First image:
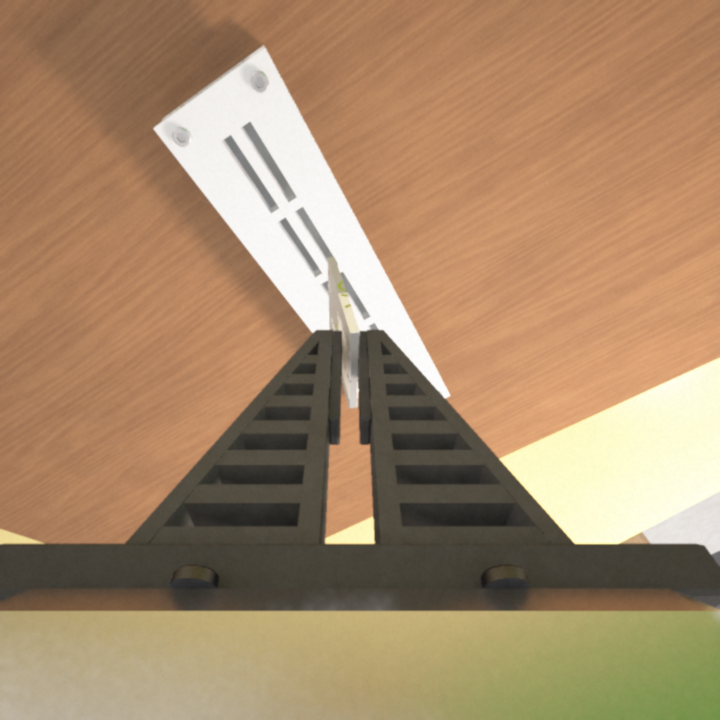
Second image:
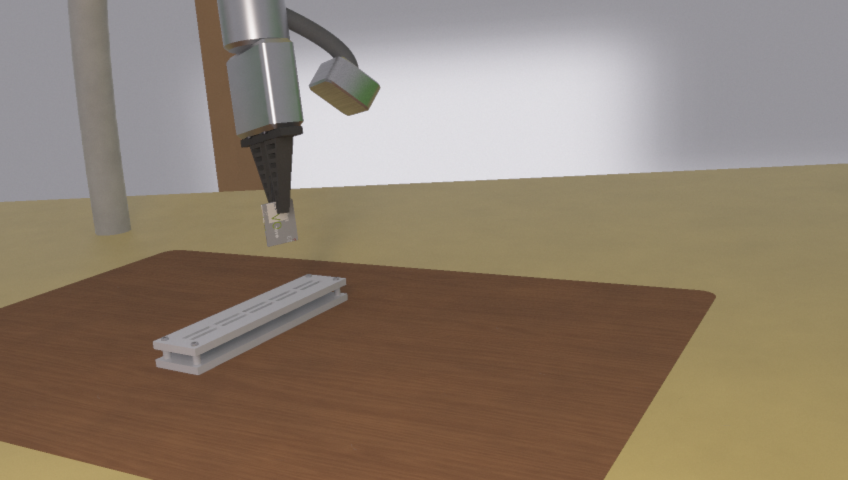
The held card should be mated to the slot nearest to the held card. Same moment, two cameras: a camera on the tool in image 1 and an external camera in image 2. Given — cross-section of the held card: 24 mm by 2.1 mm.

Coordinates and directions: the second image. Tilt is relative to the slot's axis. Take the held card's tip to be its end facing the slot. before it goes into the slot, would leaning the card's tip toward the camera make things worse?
no
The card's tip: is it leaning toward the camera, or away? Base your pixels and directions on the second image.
away
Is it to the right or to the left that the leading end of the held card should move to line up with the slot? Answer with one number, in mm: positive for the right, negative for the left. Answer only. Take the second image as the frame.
-0.8
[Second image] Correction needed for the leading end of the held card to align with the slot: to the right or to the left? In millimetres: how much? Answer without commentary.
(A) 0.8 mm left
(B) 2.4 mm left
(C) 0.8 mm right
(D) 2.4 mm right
A
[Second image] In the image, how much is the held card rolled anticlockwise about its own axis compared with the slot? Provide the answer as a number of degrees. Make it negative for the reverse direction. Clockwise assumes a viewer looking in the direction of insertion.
-28
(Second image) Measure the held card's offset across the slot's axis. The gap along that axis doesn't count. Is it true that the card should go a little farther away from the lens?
No
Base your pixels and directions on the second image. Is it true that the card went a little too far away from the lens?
Yes
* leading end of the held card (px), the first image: (331, 295)
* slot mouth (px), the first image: (317, 239)
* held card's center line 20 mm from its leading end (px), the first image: (344, 340)
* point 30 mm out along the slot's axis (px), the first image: (328, 279)
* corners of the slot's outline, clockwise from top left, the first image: (294, 211), (302, 206), (338, 264), (330, 268)
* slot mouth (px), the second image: (287, 295)
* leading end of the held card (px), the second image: (282, 243)
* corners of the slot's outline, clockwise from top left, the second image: (274, 300), (296, 290), (300, 291), (278, 301)
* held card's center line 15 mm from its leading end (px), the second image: (280, 223)
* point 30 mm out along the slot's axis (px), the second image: (283, 257)
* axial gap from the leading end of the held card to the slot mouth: 40.8 mm
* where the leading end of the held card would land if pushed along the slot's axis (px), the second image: (288, 295)
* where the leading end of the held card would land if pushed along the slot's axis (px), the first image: (316, 236)
